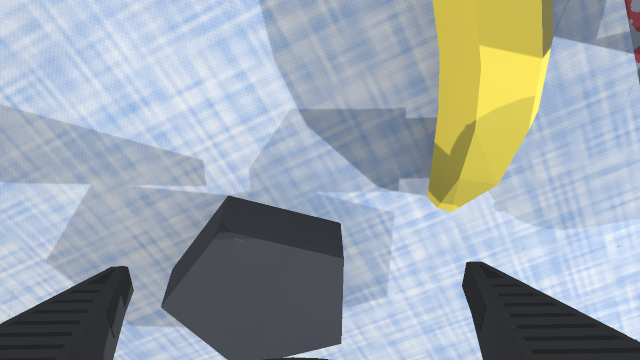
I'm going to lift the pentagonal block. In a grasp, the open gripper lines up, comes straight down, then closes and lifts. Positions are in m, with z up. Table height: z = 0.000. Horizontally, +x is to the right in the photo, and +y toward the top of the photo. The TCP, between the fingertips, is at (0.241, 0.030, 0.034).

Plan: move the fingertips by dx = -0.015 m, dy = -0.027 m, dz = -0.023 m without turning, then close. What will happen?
It's held firmly, and lifts cleanly.

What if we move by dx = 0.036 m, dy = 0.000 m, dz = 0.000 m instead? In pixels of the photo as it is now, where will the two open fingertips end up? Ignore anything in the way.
(270, 276) and (600, 271)
